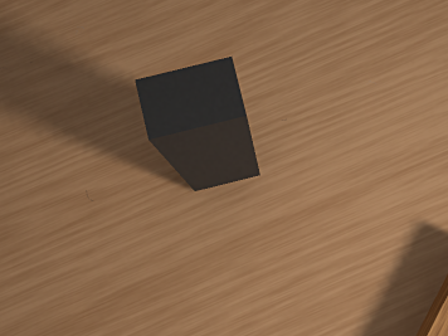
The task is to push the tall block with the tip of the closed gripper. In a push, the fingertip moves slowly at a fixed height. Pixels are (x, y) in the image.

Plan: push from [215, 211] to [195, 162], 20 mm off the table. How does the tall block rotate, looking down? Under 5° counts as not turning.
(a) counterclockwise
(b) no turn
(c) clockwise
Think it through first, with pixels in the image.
In the image, it goes mostly up.
The center of mass is at [209, 136]. Projected to the push's height, it's at [217, 152].
The push's line passes left of the center of mass.
Pushing up, left of the center of mass, turns it clockwise.
Answer: c
